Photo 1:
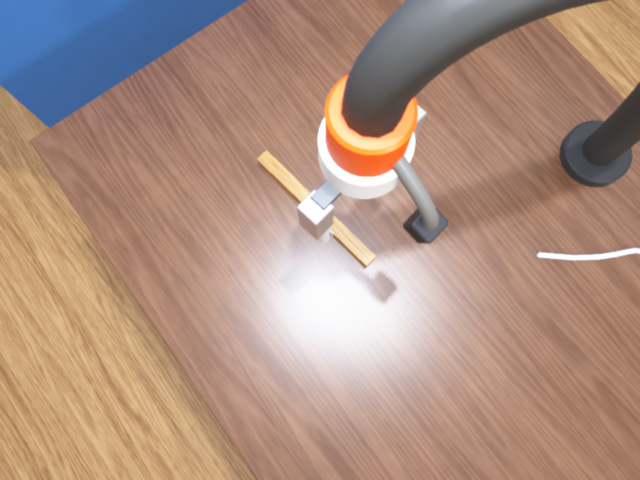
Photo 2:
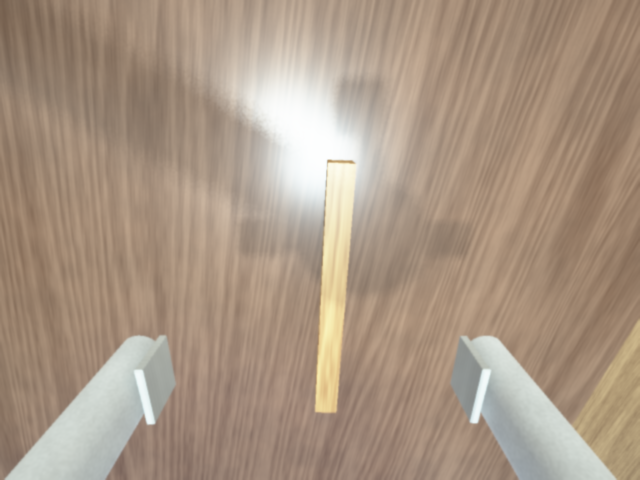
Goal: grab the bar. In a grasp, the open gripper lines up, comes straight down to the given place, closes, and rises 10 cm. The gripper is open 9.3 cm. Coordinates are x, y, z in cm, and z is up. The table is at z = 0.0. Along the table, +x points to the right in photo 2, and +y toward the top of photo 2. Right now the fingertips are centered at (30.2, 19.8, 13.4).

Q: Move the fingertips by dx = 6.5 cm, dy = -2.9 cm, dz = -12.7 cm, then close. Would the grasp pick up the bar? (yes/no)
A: no

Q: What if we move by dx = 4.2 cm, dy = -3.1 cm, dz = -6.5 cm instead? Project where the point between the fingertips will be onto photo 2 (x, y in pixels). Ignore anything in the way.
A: (390, 322)

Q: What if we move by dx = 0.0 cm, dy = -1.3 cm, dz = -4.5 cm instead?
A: (314, 315)

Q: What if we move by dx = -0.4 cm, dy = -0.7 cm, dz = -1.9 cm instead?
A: (303, 339)

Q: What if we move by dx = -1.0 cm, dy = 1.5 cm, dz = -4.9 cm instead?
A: (292, 258)

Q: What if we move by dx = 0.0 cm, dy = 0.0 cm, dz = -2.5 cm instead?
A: (314, 316)

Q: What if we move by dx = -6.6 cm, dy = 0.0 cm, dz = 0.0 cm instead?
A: (111, 363)

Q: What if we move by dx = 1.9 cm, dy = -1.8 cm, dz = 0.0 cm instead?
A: (367, 399)

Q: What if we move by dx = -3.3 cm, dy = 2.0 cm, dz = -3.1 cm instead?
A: (231, 264)
